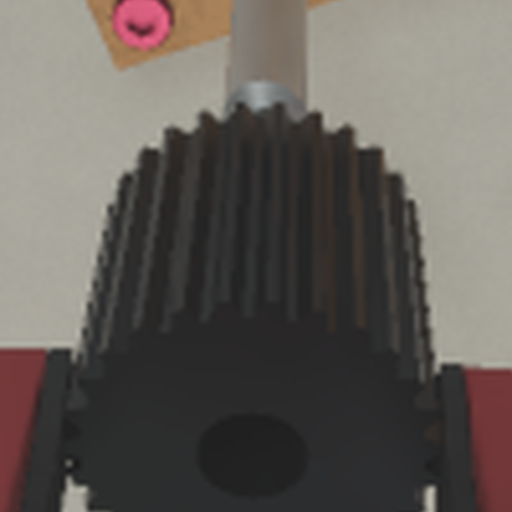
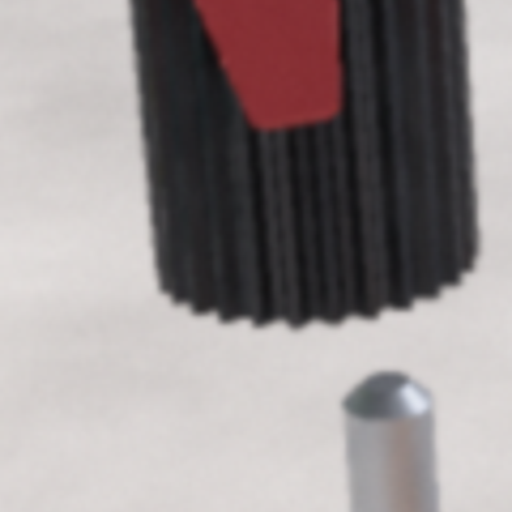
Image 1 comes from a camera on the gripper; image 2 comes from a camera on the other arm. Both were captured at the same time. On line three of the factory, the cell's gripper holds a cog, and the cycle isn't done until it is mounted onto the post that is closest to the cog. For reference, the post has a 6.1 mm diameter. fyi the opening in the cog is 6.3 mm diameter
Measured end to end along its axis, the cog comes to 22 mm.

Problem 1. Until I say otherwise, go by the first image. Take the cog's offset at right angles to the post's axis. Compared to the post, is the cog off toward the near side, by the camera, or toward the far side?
Toward the far side, 3.9 mm.
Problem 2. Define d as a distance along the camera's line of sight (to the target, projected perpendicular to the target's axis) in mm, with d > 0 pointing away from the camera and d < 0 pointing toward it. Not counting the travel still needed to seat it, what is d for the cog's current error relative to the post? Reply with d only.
3.9
